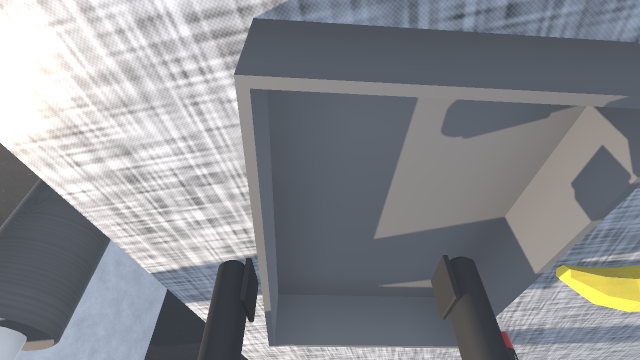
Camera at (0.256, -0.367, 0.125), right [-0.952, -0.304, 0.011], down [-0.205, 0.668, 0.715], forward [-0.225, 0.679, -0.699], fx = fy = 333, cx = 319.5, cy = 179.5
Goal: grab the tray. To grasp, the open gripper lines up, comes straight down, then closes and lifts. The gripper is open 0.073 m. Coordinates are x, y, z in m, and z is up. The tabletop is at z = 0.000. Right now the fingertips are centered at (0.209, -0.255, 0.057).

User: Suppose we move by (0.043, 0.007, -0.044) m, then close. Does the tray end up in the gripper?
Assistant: Yes.

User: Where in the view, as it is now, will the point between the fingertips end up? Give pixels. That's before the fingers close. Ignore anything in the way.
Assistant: (250, 180)
